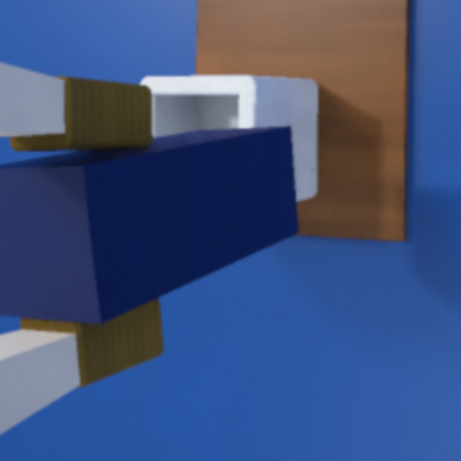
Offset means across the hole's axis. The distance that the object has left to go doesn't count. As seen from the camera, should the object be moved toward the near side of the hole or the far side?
far

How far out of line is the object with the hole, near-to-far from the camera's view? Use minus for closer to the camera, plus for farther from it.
-20 mm

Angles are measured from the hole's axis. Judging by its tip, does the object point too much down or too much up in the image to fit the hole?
up

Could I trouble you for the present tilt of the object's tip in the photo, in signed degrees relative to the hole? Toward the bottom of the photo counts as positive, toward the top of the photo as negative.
-3°

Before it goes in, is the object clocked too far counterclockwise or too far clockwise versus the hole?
counterclockwise

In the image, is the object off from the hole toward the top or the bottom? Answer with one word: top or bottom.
bottom

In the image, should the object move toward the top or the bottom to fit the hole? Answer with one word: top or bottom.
top
